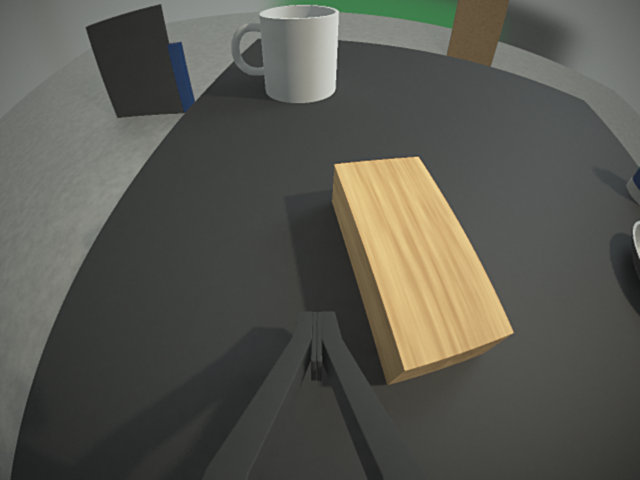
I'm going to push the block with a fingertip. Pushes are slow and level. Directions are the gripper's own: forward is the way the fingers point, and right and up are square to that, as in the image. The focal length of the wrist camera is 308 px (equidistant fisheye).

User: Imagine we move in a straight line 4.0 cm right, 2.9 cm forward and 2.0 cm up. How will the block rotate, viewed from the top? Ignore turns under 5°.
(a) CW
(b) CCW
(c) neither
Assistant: c
